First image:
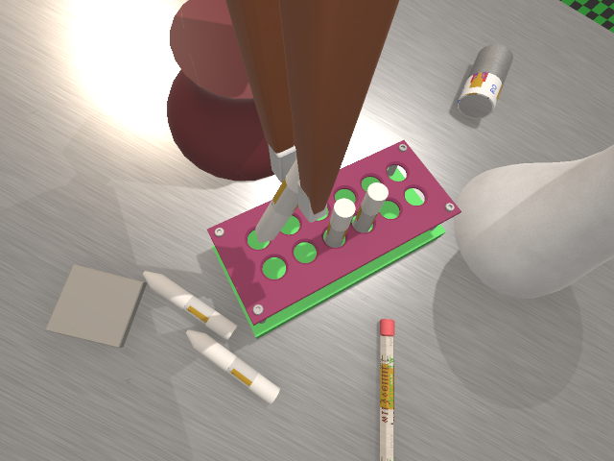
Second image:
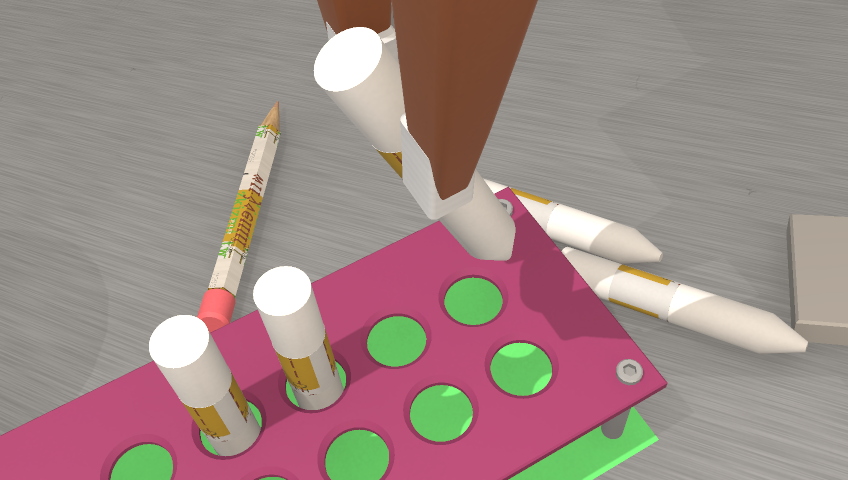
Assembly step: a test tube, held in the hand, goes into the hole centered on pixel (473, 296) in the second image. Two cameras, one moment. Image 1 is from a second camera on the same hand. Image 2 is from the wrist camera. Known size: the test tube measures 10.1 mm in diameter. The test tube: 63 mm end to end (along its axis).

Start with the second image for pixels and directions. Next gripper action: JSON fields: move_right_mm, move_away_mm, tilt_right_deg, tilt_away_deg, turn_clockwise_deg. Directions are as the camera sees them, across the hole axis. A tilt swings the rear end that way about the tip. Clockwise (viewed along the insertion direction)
{"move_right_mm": -6.4, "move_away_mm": 5.2, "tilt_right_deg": 20, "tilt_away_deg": 8, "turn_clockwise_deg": 0}
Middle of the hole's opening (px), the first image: [274, 267]
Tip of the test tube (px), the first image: [260, 240]
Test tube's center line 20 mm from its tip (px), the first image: [274, 219]
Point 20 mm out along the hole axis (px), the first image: [273, 254]
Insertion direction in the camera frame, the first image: [-0.06, 0.40, 0.91]
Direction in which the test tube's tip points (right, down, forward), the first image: [-0.40, 0.48, 0.78]
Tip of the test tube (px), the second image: [505, 254]
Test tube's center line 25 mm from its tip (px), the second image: [455, 193]
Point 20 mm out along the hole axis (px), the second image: [472, 243]
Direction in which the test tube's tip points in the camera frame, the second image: [0.40, 0.42, 0.81]
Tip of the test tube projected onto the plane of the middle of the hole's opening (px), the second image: [503, 317]
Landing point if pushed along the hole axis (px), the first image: [263, 257]
